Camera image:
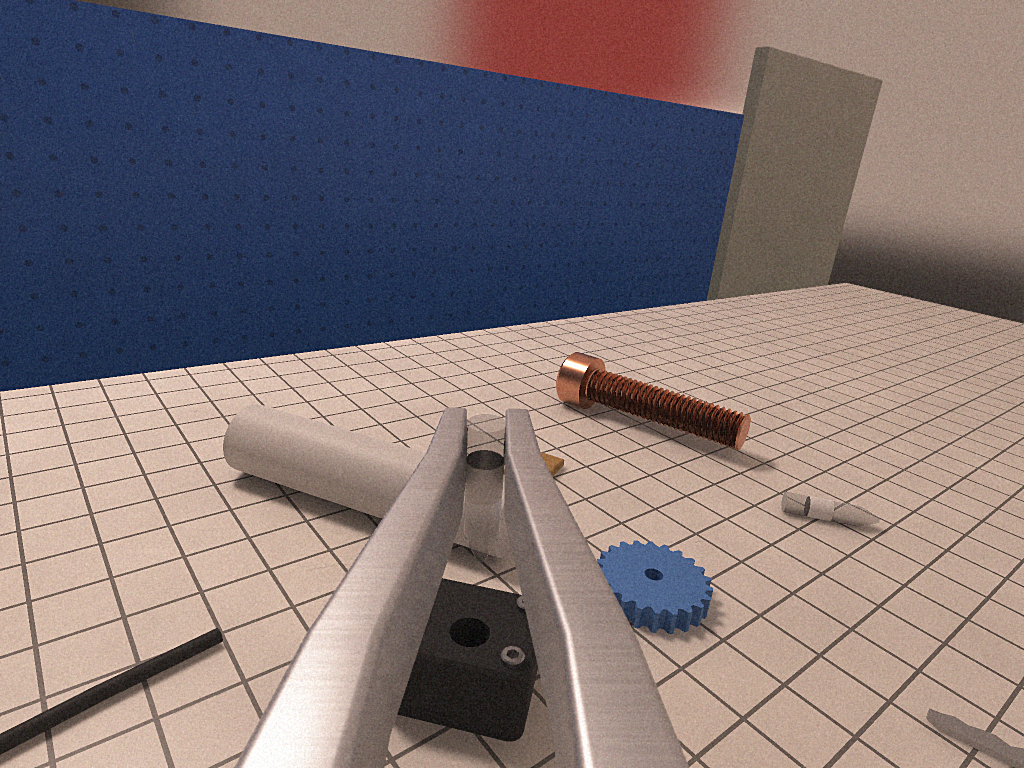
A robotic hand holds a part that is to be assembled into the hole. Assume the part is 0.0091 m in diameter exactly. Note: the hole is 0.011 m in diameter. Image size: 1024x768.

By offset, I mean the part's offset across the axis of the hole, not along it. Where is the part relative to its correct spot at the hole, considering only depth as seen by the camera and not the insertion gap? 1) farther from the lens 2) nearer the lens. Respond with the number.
1

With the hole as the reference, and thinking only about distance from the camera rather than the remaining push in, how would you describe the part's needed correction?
Closer to the camera

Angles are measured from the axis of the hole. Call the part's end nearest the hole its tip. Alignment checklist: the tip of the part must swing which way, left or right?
left

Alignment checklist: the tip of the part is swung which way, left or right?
right

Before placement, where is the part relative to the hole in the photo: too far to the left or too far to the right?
It's too far to the right.

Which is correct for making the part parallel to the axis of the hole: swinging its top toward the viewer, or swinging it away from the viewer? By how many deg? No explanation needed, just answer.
3° away

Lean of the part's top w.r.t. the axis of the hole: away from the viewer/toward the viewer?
toward
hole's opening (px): (469, 631)
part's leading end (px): (480, 559)
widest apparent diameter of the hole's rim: 41 px
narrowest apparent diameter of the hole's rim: 29 px
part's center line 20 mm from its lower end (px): (483, 494)
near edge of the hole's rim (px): (468, 647)
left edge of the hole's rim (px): (449, 630)
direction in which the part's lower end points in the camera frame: [-0.06, 0.91, 0.41]
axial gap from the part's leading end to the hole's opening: 22.6 mm
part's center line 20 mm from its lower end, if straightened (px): (486, 492)
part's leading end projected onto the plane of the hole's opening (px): (474, 629)
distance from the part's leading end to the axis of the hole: 1.7 mm
